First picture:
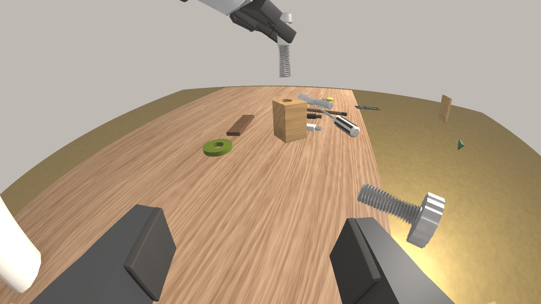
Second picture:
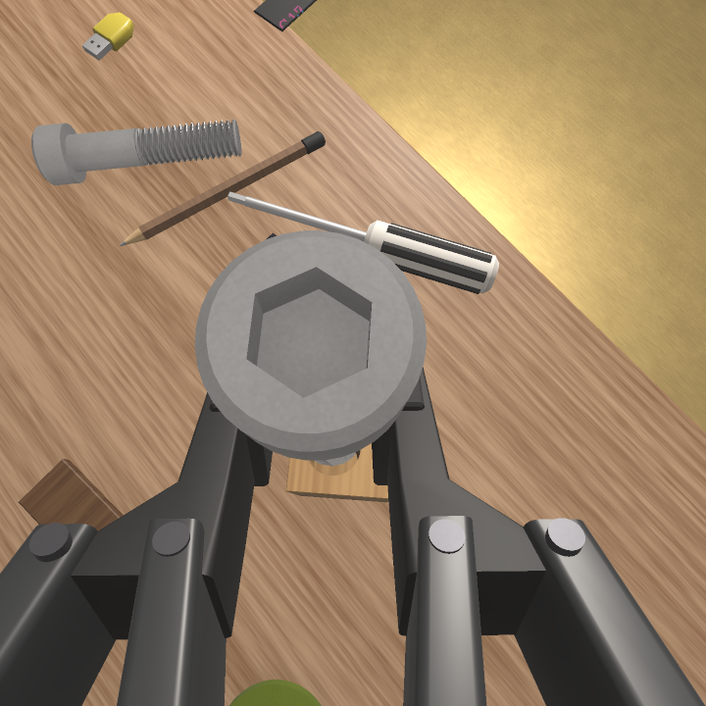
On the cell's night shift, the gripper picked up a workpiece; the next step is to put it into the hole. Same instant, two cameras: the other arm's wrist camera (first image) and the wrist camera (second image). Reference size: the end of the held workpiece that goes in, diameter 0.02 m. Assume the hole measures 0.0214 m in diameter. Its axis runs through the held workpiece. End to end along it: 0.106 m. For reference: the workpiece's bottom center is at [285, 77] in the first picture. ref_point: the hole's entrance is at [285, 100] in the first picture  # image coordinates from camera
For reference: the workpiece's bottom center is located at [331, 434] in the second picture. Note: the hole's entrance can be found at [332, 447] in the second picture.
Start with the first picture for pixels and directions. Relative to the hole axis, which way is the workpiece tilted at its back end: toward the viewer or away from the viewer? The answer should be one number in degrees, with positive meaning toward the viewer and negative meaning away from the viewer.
0.1
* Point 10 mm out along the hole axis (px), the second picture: [332, 444]
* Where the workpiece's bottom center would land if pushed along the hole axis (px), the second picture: [333, 448]
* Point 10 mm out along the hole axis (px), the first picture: [285, 94]

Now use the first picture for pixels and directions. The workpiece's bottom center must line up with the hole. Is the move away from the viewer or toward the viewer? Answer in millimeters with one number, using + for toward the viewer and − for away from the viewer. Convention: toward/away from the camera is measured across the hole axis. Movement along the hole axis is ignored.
-0.5
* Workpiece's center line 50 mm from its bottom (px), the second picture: [325, 405]
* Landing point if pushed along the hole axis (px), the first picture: [285, 100]

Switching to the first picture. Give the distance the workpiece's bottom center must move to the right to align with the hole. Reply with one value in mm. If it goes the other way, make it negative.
0.1
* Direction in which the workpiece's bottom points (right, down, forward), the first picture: [0.05, 0.88, 0.48]
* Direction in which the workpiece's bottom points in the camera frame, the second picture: [-0.01, 0.27, 0.96]
